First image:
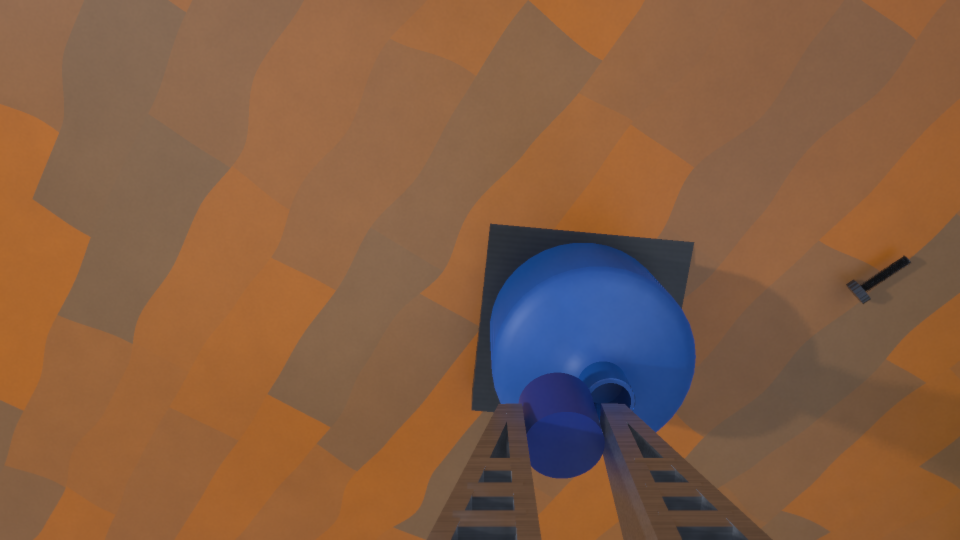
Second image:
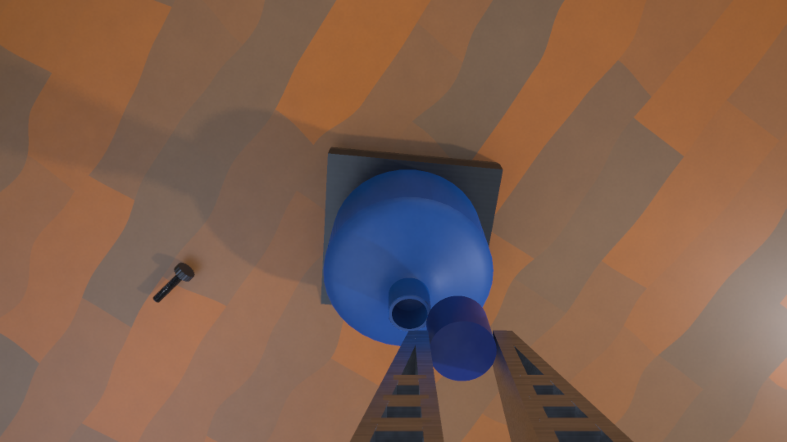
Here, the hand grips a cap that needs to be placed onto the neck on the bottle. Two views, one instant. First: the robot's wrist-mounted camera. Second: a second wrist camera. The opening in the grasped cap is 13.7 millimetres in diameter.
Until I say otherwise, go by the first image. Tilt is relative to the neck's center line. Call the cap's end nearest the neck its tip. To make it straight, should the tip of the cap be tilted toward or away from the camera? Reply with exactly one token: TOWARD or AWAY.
AWAY
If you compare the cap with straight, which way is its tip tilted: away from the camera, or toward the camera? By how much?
Toward the camera, 7 degrees
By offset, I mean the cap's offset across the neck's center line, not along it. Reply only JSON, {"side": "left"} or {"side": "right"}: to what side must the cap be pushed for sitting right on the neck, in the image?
{"side": "right"}
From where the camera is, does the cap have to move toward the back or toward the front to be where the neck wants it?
back
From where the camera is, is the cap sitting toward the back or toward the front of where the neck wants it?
front
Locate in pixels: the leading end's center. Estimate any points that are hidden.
(555, 403)
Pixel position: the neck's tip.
(609, 402)
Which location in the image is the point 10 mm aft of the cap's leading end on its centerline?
(560, 430)
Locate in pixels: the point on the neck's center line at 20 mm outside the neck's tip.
(629, 449)
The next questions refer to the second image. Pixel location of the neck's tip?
(409, 314)
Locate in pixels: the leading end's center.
(456, 323)
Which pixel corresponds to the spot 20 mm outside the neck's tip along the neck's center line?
(411, 360)
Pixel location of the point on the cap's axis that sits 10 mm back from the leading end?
(460, 341)
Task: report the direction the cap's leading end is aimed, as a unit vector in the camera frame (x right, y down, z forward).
[0.01, -0.29, 0.96]
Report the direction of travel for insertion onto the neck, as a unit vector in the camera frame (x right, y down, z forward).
[0.01, -0.40, 0.92]
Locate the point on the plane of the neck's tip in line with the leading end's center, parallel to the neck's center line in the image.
(455, 317)
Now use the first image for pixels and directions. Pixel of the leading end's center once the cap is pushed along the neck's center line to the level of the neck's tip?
(553, 398)
